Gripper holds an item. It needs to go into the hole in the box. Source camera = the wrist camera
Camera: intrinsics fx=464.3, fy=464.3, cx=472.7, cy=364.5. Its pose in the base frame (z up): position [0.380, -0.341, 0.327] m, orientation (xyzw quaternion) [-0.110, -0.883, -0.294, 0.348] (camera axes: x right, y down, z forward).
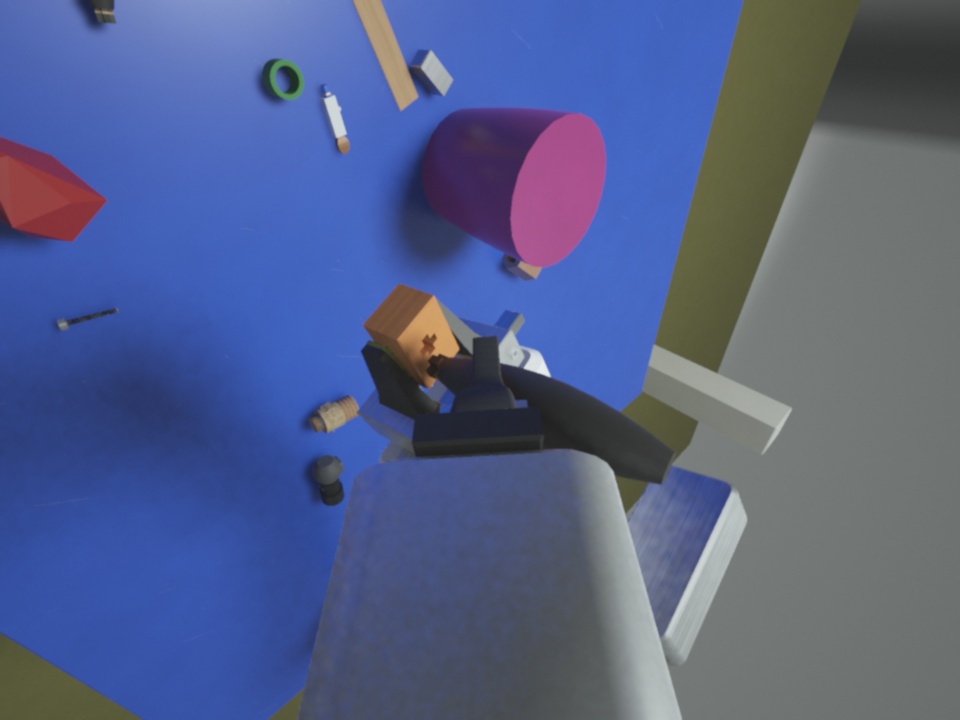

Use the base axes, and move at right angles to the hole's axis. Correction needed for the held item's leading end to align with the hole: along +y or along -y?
-y
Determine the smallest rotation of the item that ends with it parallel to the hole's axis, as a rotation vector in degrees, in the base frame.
[0, 0, 0]
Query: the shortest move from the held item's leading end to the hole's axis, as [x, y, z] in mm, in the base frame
[-2.6, -4.7, -0.7]
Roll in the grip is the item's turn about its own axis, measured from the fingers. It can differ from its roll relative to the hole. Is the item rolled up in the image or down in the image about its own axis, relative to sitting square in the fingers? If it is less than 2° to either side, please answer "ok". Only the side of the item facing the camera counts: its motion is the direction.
Down
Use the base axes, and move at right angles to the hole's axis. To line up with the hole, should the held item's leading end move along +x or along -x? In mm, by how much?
-x, 2.6 mm
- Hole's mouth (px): [428, 344]
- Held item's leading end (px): [433, 364]
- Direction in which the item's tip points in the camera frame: [-0.80, -0.33, 0.50]
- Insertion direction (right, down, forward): [-0.80, -0.33, 0.50]
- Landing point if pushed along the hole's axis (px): [424, 360]
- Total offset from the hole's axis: 5.4 mm
